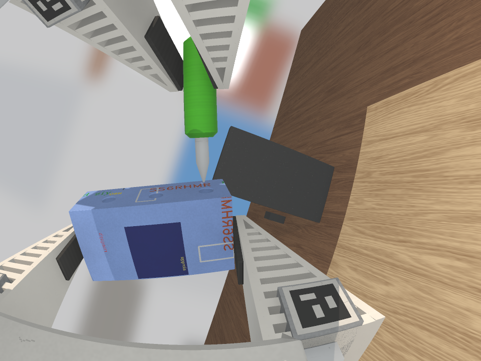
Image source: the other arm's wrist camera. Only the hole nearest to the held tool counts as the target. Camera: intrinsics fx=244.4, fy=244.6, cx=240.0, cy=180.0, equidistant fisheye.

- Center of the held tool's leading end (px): (203, 181)
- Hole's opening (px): (205, 190)
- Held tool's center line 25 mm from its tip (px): (200, 123)
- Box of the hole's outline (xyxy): [198, 187, 213, 193]
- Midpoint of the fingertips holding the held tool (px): (200, 79)
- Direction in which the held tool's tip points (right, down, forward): [0.03, 0.98, 0.19]
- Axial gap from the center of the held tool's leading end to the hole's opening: 3.3 mm
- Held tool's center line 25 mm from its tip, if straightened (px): (200, 123)
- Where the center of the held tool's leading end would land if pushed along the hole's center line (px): (204, 189)
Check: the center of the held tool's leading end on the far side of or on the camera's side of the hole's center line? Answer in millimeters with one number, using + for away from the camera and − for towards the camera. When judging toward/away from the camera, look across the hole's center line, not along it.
1.7
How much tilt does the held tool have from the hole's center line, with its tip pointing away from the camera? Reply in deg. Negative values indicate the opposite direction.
-7
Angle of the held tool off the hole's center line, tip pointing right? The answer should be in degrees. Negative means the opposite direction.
-1
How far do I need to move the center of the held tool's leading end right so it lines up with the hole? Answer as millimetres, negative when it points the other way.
0.6
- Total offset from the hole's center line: 1.8 mm
